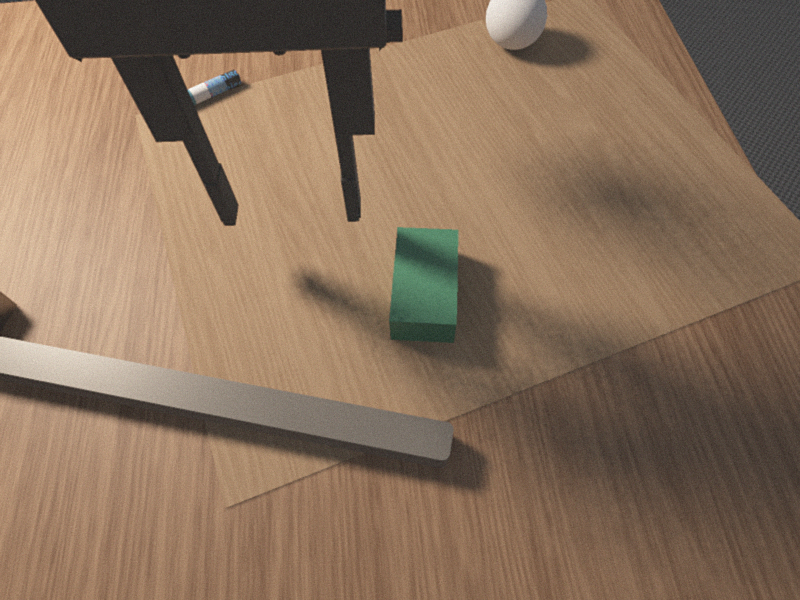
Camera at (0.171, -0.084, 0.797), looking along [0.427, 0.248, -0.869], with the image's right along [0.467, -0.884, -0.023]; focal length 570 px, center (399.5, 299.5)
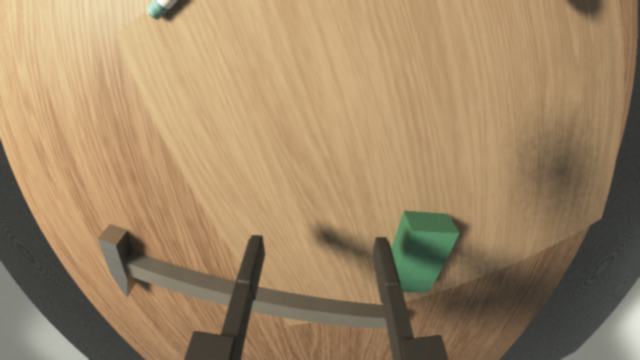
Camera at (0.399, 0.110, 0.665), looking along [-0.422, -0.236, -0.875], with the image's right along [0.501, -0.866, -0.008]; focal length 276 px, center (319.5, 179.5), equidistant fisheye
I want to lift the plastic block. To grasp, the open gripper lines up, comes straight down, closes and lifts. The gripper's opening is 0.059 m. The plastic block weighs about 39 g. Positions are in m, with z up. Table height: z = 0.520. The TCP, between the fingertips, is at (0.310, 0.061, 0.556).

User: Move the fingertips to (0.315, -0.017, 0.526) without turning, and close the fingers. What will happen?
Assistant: It's held firmly, and lifts cleanly.

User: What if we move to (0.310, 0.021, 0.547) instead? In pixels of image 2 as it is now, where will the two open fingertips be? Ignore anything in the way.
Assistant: (327, 260) and (420, 258)

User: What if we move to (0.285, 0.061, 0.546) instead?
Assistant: (251, 260) and (346, 263)

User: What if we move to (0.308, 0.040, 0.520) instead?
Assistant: (300, 224) and (388, 225)
